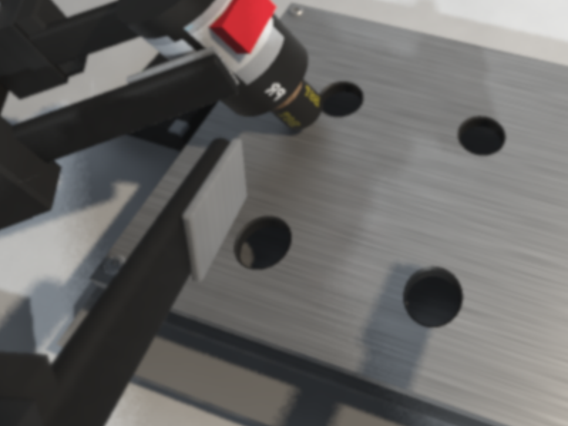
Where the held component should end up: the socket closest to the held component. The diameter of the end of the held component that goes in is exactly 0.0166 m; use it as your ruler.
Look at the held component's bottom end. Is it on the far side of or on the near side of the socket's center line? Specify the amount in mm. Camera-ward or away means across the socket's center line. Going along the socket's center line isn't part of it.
7.0 mm to the near side
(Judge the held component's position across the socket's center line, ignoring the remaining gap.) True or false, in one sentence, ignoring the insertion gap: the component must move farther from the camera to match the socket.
True, it must move farther from the camera.
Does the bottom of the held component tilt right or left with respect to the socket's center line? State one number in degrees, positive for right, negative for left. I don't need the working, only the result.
23
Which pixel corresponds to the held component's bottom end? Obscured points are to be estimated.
(304, 111)
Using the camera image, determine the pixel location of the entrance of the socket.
(340, 98)
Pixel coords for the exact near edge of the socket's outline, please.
(344, 115)
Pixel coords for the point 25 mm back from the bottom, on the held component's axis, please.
(265, 74)
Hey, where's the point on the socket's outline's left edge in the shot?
(319, 103)
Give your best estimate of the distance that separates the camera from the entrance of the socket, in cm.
22.5 cm
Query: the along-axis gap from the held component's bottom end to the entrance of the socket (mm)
5.7
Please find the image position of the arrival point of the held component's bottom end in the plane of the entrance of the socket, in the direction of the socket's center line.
(307, 120)
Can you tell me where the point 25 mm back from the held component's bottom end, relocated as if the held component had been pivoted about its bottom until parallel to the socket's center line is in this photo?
(293, 67)
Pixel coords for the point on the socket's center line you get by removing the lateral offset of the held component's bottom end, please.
(339, 89)
